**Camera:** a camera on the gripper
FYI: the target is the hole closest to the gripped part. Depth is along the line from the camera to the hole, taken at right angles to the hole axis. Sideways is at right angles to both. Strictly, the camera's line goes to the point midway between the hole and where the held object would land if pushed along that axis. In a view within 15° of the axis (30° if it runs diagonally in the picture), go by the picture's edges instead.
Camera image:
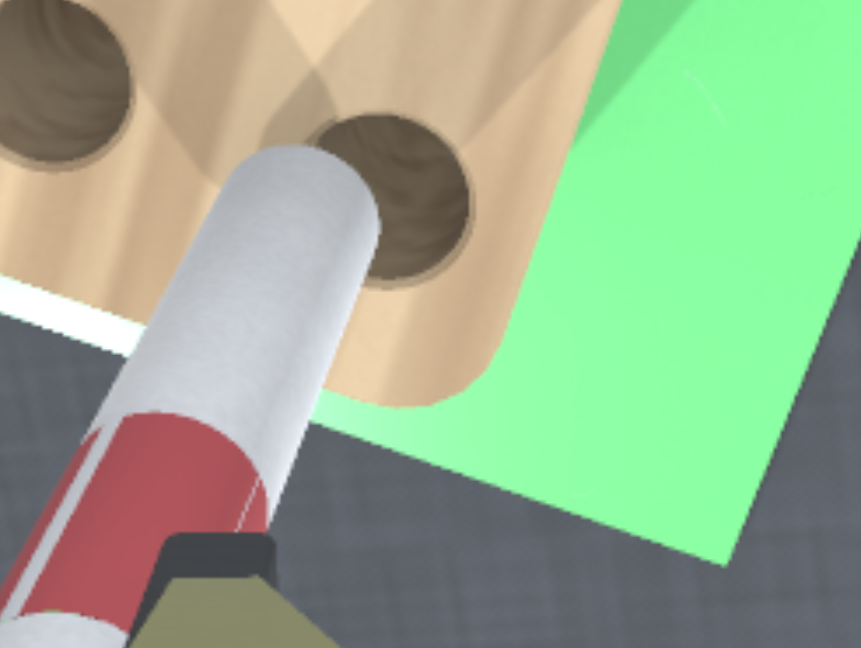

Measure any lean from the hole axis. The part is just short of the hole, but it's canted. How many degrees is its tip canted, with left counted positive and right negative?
+3°
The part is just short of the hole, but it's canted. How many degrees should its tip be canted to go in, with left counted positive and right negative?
-3°
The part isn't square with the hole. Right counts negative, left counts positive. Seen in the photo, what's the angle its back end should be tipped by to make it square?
3°
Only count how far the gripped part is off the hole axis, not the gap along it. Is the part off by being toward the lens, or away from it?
Away from the lens, 3 mm.
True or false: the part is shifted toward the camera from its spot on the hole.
False
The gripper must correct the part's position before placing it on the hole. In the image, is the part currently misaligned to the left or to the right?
To the left
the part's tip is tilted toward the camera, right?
yes
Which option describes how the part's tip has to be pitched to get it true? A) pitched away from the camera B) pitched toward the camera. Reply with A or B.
A
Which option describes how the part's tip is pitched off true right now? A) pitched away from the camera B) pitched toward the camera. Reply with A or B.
B
